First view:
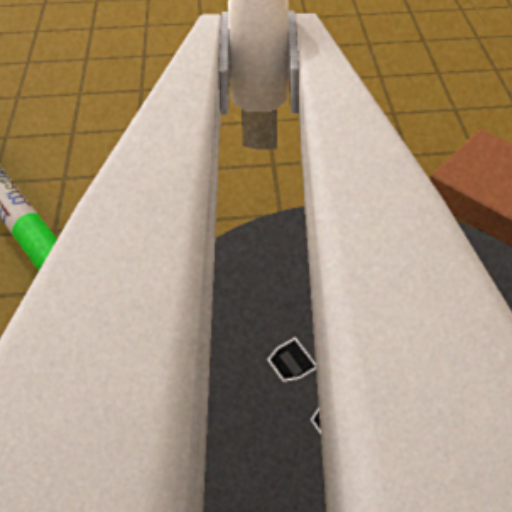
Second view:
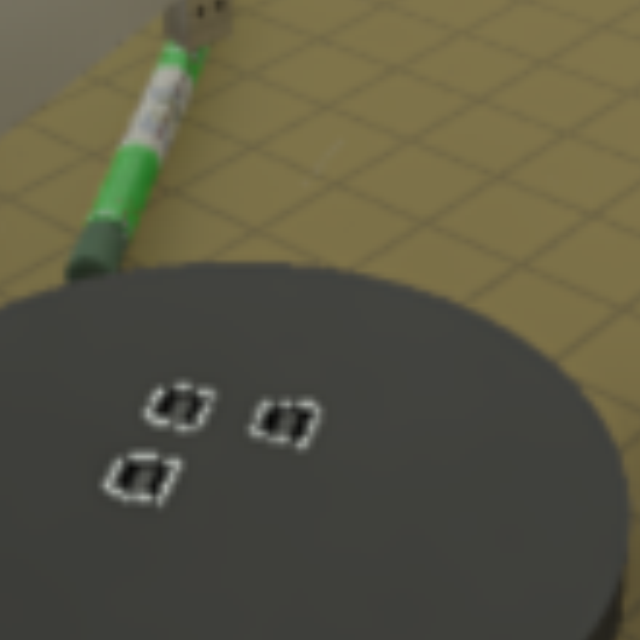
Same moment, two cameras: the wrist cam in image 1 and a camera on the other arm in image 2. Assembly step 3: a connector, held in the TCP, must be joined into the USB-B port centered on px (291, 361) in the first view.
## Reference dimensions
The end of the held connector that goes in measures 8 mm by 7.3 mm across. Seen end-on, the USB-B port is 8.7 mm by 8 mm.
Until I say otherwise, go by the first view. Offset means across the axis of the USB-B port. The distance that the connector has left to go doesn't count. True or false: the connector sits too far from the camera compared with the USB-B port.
True
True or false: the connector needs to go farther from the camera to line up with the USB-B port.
False
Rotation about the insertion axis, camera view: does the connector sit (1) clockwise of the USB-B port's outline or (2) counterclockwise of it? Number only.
1
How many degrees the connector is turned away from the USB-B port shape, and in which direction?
31.4° clockwise
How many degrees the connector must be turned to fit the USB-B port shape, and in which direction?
31.4° counterclockwise
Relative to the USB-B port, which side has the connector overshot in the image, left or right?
Left
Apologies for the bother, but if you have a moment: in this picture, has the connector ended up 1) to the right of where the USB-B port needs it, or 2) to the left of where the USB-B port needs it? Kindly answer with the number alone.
2
